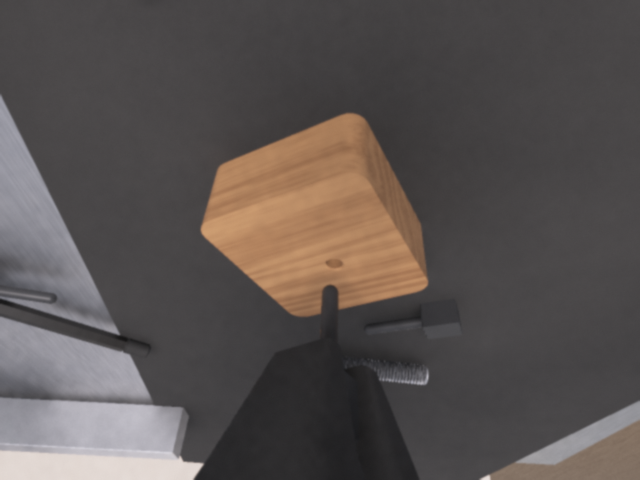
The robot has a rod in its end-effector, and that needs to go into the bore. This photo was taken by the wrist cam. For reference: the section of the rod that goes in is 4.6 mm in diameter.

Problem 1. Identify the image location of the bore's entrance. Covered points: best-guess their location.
x=334, y=264
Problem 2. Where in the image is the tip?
x=330, y=286
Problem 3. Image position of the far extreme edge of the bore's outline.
x=334, y=269
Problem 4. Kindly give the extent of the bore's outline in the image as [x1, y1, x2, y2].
[326, 259, 342, 269]
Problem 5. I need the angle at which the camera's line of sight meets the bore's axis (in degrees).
54°
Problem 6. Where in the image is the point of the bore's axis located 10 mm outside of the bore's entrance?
x=333, y=294
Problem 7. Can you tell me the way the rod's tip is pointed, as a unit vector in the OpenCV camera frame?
[0.03, -0.78, 0.62]
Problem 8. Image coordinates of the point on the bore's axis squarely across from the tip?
x=333, y=287
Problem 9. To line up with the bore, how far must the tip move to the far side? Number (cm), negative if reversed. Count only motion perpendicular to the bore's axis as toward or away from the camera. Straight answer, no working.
0.05
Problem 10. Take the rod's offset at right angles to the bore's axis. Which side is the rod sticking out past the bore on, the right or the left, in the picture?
left
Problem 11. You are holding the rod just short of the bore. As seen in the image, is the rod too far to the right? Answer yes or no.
No
